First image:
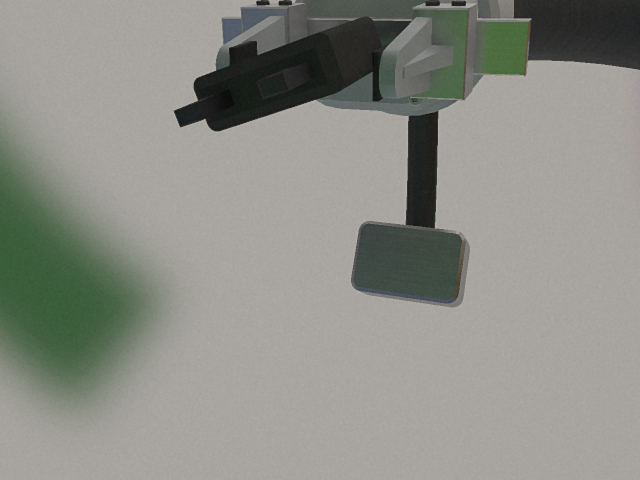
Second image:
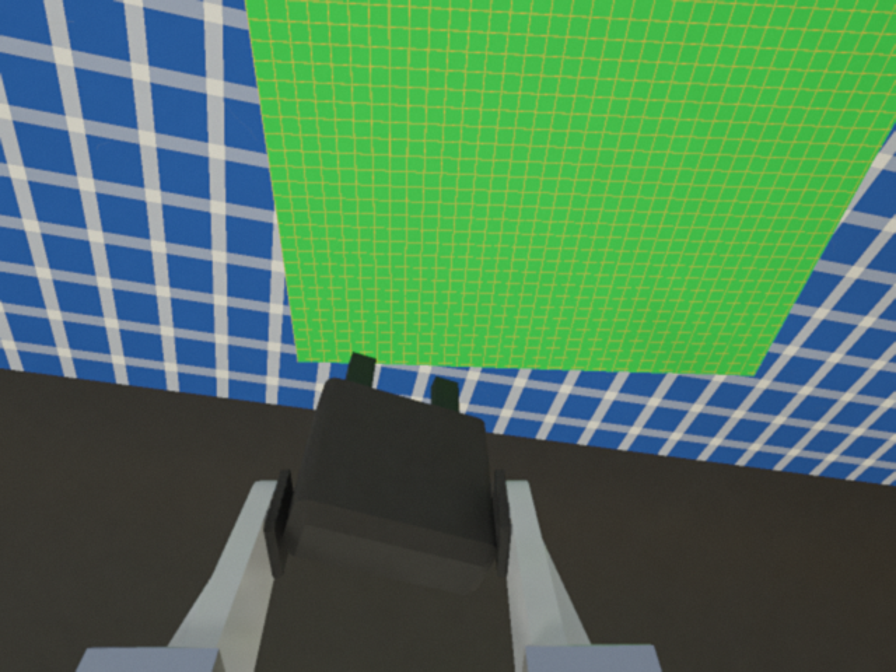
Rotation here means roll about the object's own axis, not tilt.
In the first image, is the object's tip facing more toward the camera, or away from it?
toward

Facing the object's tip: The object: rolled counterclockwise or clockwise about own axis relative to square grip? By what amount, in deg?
counterclockwise, 19°
